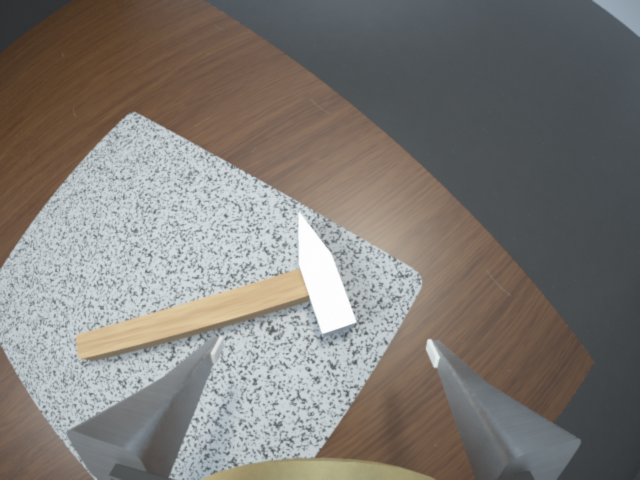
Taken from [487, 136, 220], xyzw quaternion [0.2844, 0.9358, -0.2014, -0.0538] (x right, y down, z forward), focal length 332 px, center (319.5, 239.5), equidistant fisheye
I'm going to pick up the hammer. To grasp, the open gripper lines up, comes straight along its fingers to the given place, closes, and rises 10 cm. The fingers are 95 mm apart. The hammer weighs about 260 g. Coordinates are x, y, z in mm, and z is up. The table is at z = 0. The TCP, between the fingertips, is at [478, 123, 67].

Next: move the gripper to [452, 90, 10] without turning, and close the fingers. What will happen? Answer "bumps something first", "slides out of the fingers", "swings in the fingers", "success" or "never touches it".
bumps something first

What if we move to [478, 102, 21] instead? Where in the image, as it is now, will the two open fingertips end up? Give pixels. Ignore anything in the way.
[228, 320] and [383, 324]

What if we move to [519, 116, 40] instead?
[174, 370] and [344, 382]
